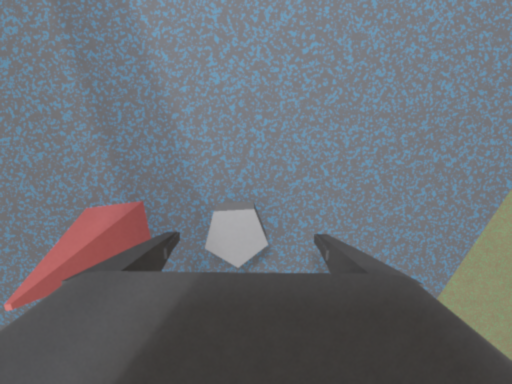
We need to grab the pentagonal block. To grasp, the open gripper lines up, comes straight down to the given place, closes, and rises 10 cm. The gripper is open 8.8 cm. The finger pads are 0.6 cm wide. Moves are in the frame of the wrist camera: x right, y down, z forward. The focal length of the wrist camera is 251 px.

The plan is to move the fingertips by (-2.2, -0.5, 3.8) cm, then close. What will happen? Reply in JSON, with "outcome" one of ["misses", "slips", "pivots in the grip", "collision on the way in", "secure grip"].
{"outcome": "secure grip"}

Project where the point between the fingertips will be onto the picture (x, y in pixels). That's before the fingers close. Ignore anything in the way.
(221, 222)

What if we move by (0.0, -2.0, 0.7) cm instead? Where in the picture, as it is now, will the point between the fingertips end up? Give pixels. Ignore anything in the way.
(247, 205)

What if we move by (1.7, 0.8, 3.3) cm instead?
(270, 239)
